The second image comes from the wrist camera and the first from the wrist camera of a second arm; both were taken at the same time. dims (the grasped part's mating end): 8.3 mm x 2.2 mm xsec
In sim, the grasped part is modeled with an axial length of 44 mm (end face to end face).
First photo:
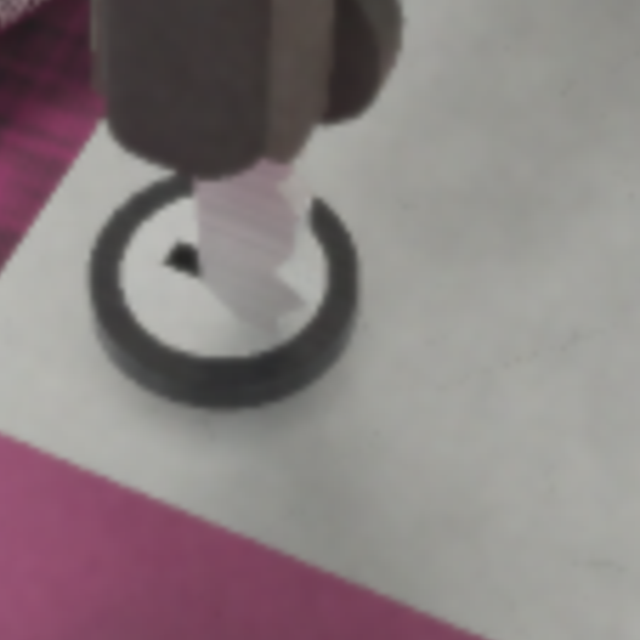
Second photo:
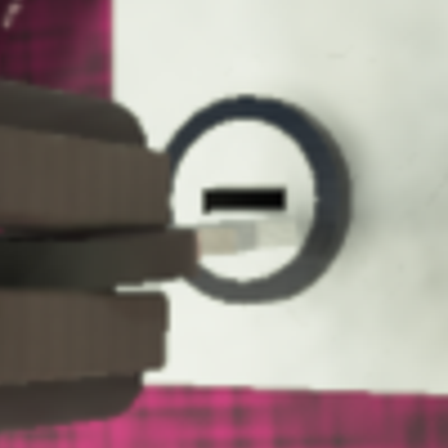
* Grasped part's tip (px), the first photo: (263, 315)
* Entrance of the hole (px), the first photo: (224, 273)
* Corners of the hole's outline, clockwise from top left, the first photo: (177, 239), (287, 283), (271, 308), (161, 264)
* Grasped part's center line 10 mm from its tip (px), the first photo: (260, 235)
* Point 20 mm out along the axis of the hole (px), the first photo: (224, 90)
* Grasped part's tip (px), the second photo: (281, 230)
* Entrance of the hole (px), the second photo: (242, 200)
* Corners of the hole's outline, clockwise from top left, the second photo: (200, 187), (285, 185), (285, 213), (200, 214)
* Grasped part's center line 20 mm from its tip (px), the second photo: (170, 244)
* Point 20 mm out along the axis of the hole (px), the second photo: (130, 192)
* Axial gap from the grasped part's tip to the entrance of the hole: 1.2 mm
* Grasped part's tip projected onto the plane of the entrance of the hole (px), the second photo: (286, 230)
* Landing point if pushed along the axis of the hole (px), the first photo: (263, 325)
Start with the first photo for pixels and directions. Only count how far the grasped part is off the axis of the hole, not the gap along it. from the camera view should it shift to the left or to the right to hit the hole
to the left
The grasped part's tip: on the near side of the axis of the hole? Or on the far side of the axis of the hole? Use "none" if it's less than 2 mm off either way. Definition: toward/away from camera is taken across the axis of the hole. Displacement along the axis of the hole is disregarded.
Near side
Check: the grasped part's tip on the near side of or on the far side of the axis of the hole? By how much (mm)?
Near side, 4.4 mm
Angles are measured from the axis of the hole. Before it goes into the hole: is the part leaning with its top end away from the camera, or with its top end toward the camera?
toward
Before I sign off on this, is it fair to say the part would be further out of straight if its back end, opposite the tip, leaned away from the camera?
No
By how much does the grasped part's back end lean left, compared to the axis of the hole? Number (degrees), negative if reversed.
1.7
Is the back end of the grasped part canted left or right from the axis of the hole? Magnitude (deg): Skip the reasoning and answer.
Left, 1.7 deg
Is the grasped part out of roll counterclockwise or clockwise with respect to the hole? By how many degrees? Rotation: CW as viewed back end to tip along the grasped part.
0.0 deg
